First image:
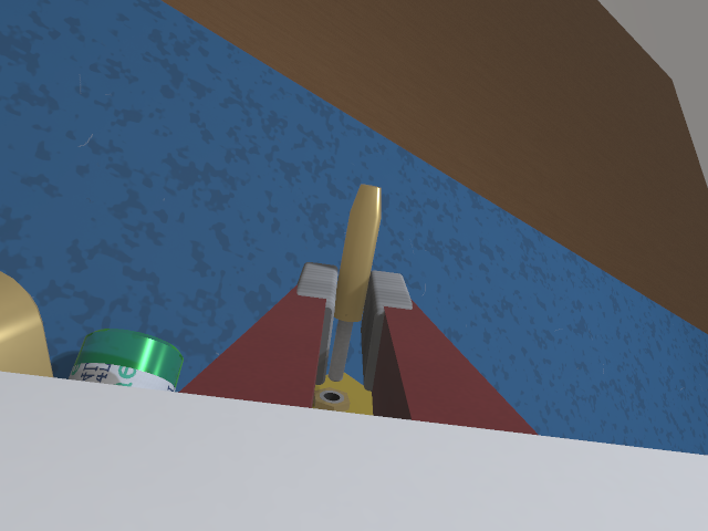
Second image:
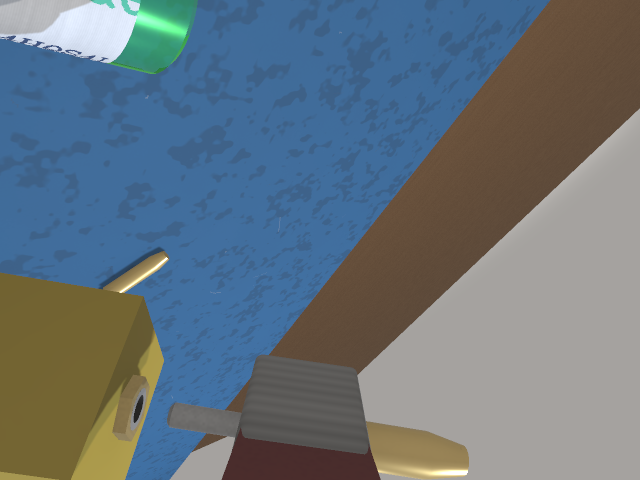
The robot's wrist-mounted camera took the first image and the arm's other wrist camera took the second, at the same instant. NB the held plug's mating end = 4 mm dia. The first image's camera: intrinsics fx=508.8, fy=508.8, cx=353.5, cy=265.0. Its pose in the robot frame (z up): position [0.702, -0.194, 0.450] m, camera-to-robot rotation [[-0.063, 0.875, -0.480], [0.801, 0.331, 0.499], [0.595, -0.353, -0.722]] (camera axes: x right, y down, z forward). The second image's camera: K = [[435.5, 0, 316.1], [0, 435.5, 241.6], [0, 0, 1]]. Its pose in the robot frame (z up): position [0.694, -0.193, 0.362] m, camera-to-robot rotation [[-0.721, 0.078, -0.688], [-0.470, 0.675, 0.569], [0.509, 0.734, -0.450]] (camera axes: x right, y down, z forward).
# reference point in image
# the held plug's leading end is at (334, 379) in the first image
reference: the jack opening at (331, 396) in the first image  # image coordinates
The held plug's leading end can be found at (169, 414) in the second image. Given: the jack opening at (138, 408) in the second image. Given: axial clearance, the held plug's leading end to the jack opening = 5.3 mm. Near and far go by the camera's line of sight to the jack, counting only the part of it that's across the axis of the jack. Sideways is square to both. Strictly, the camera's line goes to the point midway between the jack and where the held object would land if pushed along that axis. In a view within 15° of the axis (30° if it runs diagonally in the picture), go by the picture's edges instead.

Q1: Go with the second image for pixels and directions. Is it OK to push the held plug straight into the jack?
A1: Yes. It's lined up and straight, so push it straight in.
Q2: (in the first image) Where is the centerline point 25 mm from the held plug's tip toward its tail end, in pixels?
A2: (351, 291)
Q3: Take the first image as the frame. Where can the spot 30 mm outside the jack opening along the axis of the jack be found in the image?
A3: (348, 292)
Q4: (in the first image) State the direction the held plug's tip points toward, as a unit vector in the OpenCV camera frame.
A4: [-0.18, 0.96, 0.22]
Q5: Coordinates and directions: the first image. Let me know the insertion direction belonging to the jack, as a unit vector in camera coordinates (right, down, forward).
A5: [-0.16, 0.96, 0.23]
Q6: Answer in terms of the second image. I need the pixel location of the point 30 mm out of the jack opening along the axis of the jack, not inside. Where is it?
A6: (312, 434)
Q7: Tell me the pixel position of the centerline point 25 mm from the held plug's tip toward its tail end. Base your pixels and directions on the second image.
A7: (313, 437)
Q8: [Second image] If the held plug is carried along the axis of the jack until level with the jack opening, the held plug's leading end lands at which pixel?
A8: (138, 409)
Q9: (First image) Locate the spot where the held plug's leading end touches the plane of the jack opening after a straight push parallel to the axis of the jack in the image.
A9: (332, 396)
